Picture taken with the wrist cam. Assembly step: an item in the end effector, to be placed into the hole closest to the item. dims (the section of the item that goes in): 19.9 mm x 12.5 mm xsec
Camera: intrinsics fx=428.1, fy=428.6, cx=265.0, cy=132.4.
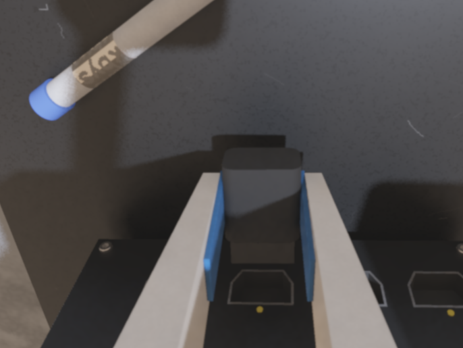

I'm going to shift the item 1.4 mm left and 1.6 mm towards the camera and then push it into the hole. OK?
Not yet. Swing the item's tail end 3.0 degrees left and 9.3 degrees towards the camera, pivoting on its tip. Roll it 2.8 degrees clockwise, as seen from its tail end. Then make that move, and push it straight in.
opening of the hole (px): (261, 286)
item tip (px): (263, 251)
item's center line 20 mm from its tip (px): (262, 198)
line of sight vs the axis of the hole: 39.5 degrees
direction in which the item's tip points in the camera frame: [0.01, 0.93, 0.37]
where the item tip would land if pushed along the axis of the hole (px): (265, 282)
